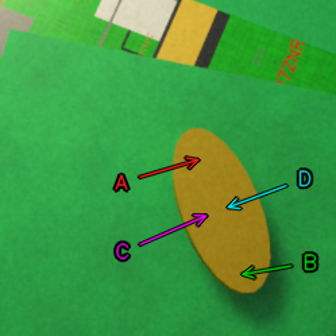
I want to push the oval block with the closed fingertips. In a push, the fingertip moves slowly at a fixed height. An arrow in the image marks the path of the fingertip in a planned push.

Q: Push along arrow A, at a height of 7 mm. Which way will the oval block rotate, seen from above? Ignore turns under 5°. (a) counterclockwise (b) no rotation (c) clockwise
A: c
